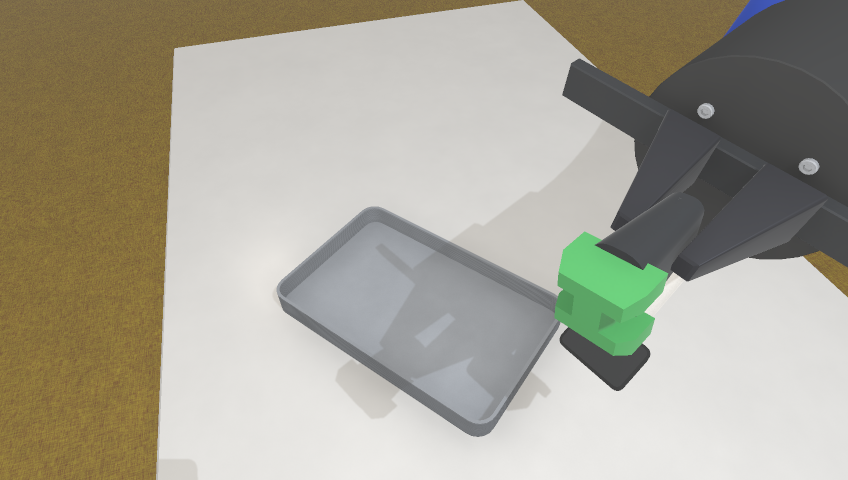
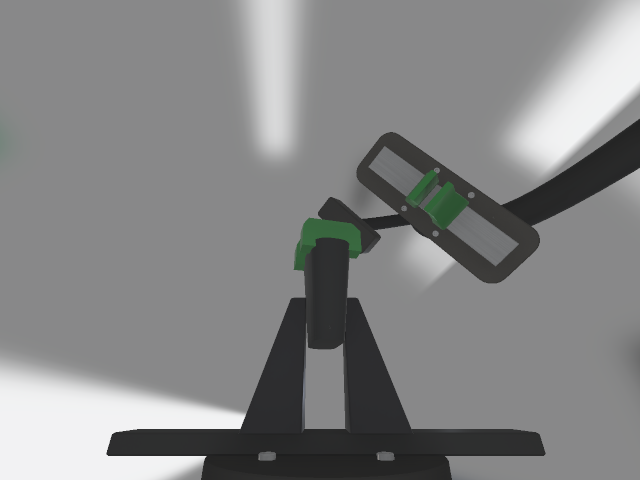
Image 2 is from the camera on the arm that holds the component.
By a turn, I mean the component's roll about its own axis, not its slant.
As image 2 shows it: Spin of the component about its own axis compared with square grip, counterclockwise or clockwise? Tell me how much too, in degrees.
12.5 deg clockwise
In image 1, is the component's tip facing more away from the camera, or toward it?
Toward
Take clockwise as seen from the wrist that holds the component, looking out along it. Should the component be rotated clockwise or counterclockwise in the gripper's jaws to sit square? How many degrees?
12.5 deg counterclockwise
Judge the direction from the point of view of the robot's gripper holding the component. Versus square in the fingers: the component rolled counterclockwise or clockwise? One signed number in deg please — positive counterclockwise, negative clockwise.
-12.5
